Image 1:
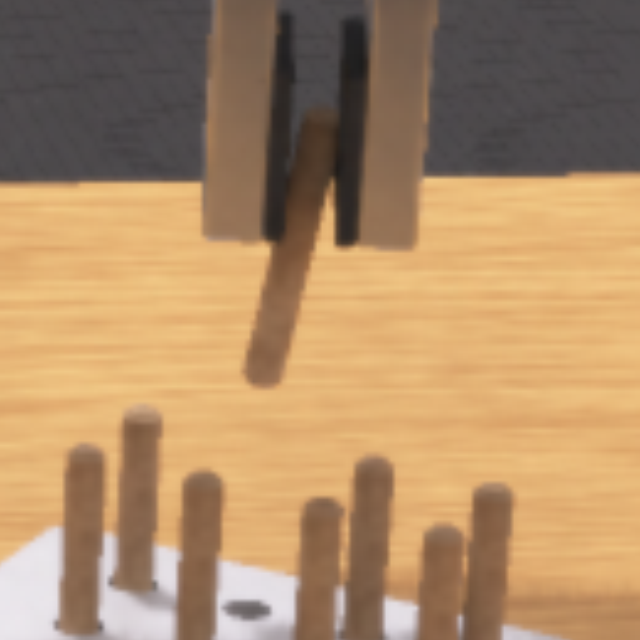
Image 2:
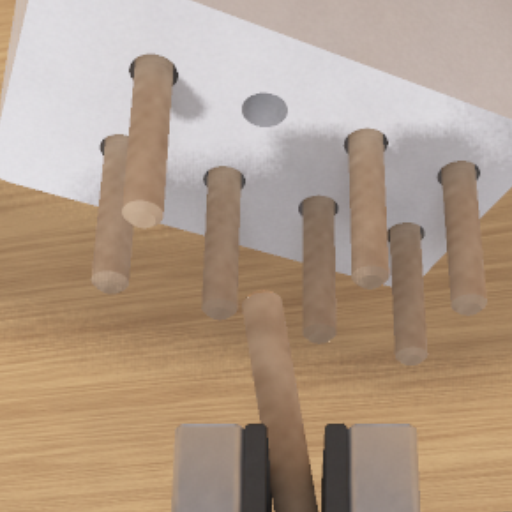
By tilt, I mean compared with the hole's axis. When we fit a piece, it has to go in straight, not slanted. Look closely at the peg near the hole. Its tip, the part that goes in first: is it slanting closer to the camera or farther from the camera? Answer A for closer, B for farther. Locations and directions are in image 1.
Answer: B
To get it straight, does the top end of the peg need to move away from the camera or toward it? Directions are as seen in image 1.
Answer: Away
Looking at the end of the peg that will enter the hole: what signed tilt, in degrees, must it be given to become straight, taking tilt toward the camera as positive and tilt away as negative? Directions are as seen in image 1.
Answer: 3.5°
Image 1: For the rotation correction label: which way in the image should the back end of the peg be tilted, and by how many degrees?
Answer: Left, 9.1°
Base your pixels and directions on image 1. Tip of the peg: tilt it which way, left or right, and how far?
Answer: 9.1° to the right
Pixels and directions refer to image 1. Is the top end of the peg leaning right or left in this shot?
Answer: Right.
